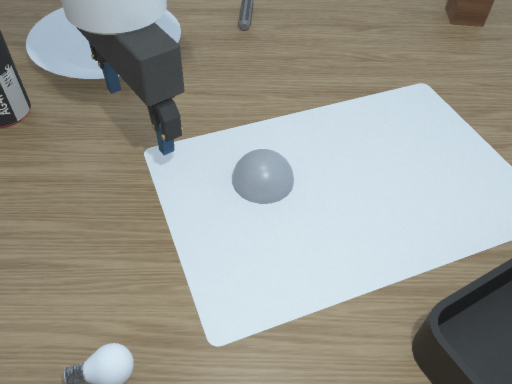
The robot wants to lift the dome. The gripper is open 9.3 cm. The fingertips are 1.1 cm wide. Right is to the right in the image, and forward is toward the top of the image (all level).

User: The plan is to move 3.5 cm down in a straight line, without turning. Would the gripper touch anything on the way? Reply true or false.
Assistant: true
